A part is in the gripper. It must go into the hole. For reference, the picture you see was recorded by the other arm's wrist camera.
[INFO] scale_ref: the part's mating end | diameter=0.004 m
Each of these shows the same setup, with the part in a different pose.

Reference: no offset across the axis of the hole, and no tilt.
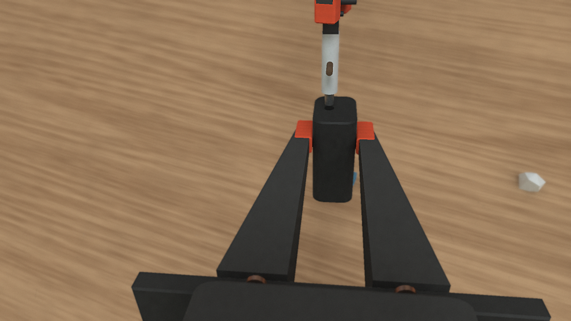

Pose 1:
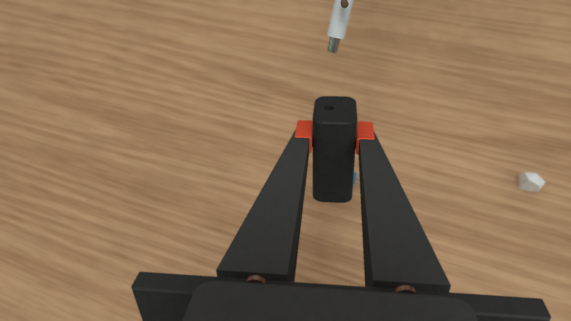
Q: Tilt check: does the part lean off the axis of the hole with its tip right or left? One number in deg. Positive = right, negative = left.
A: -12.1
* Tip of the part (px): [331, 51]
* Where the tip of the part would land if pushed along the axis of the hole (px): [330, 111]
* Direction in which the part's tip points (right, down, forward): [-0.19, 0.88, 0.43]

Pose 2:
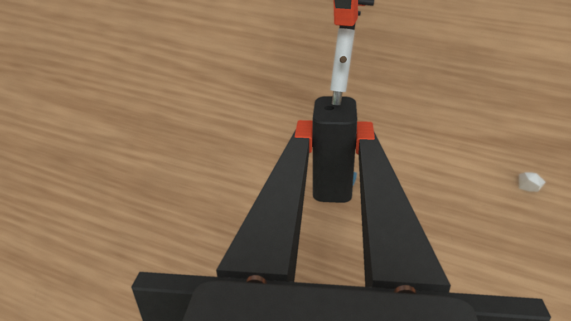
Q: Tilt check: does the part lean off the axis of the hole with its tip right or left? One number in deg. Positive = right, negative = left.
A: -6.2
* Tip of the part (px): [336, 104]
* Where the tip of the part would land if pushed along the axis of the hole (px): [335, 109]
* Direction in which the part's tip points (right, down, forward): [-0.11, 0.96, 0.24]
